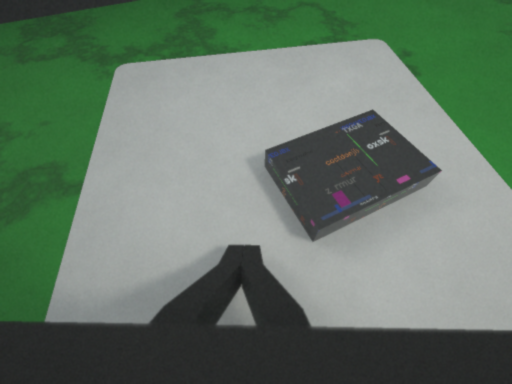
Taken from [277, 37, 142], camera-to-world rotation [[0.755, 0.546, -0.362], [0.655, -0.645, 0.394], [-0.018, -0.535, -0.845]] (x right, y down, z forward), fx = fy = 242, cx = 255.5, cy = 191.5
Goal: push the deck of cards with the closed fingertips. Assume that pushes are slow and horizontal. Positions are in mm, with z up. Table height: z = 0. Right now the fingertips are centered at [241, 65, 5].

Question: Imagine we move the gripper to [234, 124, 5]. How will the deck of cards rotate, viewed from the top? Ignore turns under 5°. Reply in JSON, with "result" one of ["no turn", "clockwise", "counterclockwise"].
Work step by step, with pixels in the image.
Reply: The push goes from [244, 254] to [295, 183].
In the image, it goes mostly up.
The center of mass is at [346, 168]. Projected to the push's height, it's at [344, 172].
The push's line passes left of the center of mass.
Pushing up, left of the center of mass, turns it clockwise.
Answer: {"result": "clockwise"}

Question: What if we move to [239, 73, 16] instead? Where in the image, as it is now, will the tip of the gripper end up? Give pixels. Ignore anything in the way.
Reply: [249, 234]

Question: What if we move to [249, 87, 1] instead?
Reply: [277, 237]

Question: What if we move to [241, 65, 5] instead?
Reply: [243, 253]
